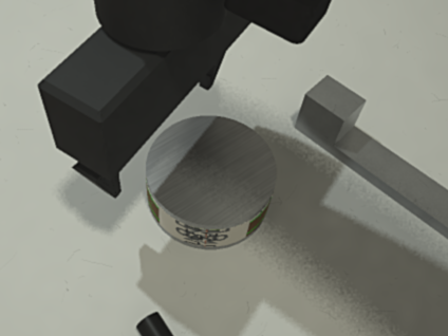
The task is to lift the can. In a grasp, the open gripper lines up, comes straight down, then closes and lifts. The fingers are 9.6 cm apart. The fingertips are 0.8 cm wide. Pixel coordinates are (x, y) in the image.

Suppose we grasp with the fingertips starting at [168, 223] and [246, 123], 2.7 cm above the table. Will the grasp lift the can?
Yes
